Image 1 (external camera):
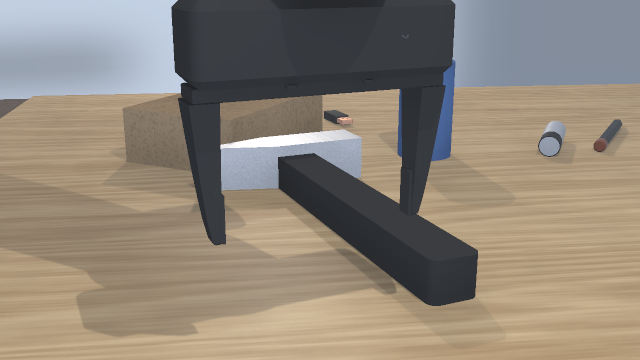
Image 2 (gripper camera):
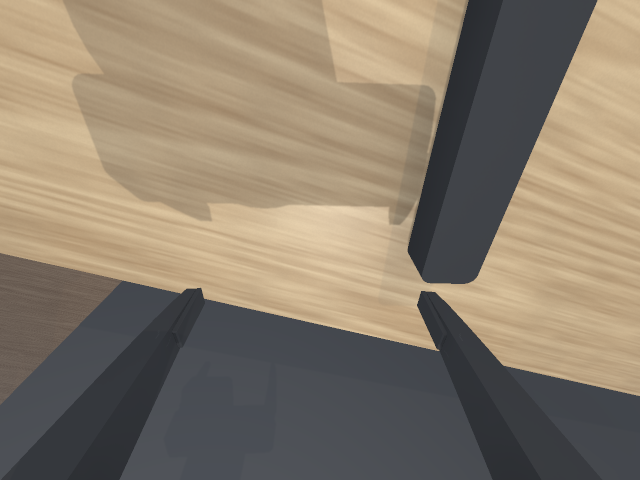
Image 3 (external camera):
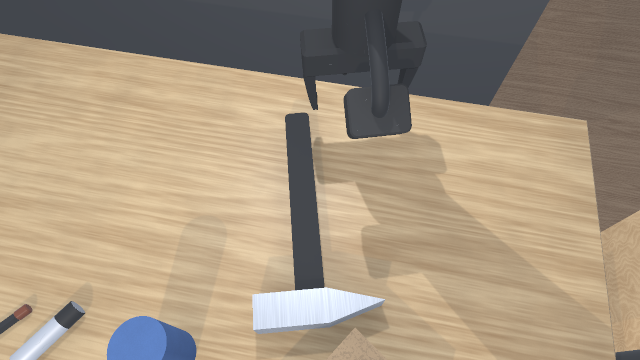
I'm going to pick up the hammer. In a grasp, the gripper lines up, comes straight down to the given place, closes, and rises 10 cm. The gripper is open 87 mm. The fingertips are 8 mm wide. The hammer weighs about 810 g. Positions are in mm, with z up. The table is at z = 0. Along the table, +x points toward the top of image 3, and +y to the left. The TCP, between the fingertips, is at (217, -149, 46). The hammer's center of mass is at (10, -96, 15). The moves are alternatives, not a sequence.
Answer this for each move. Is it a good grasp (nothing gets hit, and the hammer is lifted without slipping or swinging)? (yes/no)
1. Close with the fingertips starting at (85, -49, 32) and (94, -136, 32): no
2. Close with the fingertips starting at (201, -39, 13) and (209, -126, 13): no
